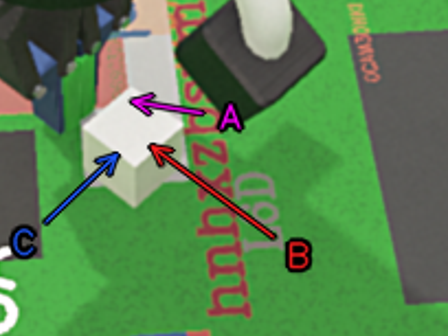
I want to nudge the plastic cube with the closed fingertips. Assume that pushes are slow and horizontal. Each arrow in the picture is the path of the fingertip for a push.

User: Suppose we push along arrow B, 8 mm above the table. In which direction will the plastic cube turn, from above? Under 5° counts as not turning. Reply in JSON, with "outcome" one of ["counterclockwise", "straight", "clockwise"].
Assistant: {"outcome": "counterclockwise"}
